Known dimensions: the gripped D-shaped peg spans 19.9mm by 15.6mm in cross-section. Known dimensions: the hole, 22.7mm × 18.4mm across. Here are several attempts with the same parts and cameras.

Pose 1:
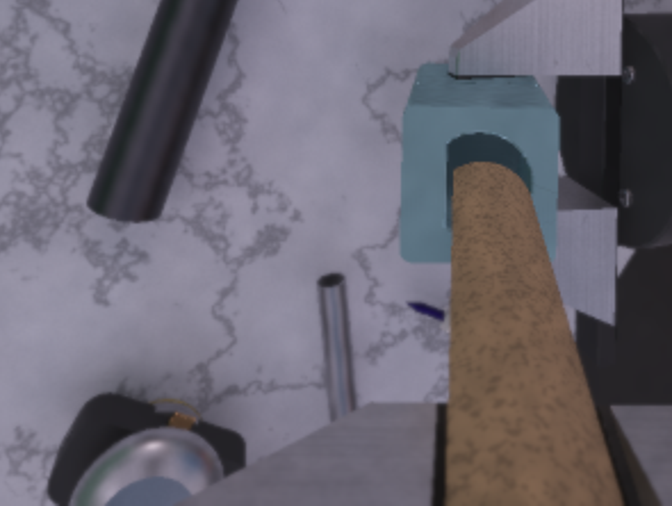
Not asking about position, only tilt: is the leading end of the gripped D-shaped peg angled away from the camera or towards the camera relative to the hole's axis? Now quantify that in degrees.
0°

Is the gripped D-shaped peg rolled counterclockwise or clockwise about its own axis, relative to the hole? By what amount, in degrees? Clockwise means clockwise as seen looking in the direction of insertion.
0°

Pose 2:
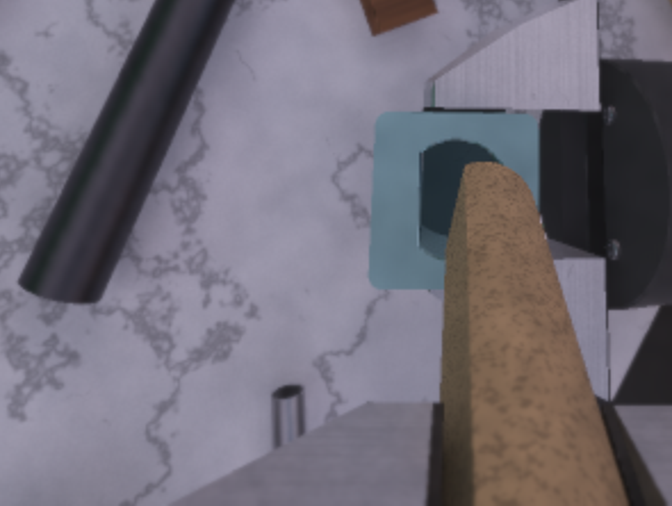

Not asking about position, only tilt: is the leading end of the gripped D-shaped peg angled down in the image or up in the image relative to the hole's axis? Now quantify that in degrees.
14° up

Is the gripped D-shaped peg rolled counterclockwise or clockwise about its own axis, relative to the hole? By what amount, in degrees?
12° clockwise
